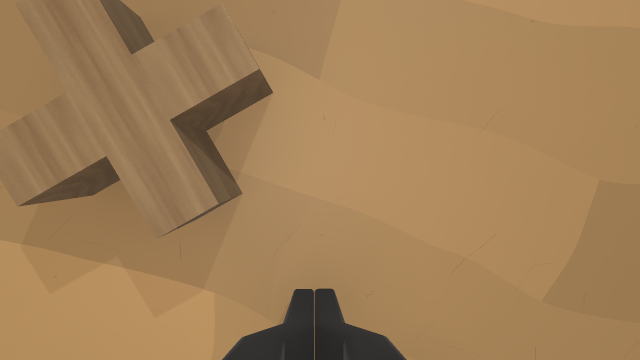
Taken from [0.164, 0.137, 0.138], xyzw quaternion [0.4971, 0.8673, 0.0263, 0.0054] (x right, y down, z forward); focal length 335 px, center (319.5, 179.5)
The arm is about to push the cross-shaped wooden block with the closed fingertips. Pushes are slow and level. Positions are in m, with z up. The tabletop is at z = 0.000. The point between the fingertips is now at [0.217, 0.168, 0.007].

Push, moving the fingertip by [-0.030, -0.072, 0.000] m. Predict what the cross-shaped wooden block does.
It slides along with almost no turn.

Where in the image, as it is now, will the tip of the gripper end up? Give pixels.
[191, 160]

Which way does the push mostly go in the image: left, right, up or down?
up

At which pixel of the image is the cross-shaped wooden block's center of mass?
[147, 114]

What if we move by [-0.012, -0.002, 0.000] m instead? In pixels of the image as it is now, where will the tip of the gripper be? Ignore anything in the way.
[324, 286]

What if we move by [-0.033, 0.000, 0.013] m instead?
[360, 254]
